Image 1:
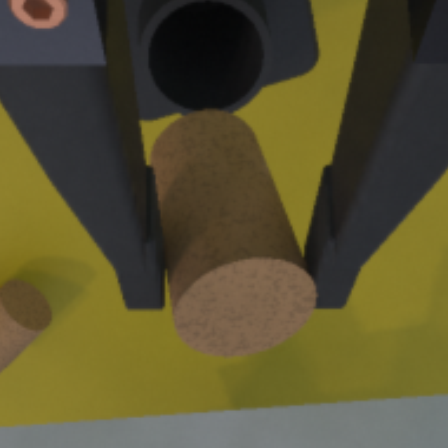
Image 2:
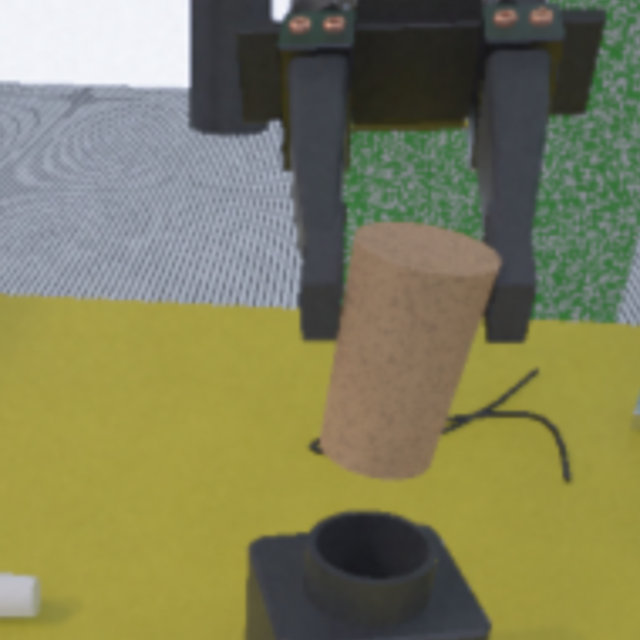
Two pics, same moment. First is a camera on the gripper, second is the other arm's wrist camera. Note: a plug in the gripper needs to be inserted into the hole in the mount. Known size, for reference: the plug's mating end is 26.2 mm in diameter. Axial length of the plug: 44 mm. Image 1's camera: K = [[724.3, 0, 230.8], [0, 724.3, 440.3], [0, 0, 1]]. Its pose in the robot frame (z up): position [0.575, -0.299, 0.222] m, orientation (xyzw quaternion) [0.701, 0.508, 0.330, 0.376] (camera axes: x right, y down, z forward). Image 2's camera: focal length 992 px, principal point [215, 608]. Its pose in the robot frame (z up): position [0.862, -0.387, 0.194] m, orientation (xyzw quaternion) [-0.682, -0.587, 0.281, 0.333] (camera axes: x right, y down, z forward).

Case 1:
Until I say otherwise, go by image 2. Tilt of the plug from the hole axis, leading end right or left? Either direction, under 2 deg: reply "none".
Left

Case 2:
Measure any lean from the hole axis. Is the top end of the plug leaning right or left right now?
Right

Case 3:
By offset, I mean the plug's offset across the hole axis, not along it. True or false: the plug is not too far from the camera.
True

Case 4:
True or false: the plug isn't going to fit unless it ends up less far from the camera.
False

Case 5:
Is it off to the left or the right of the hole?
left

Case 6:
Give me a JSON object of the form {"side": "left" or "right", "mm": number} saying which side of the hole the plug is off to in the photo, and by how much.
{"side": "left", "mm": 1.9}
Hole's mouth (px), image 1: [206, 59]
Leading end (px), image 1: [204, 160]
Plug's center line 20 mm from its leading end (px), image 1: [222, 223]
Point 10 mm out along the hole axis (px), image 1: [209, 86]
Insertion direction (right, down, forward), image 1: [-0.08, -0.86, 0.50]
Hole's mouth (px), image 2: [372, 545]
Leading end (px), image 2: [375, 449]
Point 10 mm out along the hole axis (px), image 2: [376, 509]
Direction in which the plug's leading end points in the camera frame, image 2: [-0.12, 0.77, 0.62]
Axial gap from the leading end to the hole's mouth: 28.4 mm
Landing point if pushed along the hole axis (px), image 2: [362, 556]
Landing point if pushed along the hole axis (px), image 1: [197, 80]

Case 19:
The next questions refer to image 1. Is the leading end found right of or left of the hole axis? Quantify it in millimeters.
2.6 mm left

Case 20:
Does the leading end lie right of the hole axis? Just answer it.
No
